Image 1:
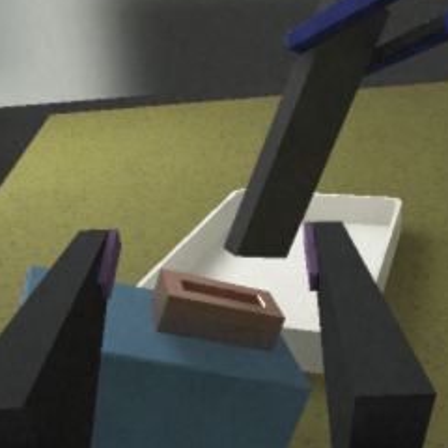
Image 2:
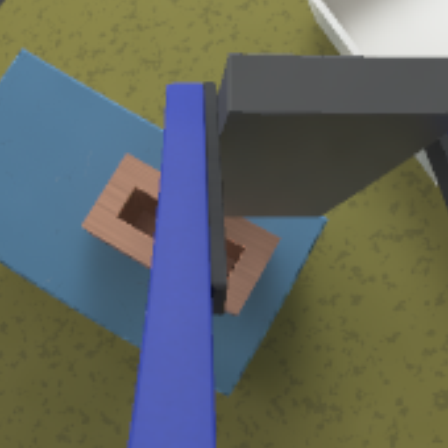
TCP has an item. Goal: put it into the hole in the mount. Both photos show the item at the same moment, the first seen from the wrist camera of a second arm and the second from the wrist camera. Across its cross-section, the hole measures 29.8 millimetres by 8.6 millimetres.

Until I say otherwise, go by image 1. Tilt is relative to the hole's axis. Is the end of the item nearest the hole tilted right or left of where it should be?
left
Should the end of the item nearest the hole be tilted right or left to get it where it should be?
right
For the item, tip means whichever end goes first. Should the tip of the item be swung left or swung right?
It should be swung right.
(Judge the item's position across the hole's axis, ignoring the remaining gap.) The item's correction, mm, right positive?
-6.4 mm
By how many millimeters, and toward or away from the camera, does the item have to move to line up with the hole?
16.7 mm toward the camera.
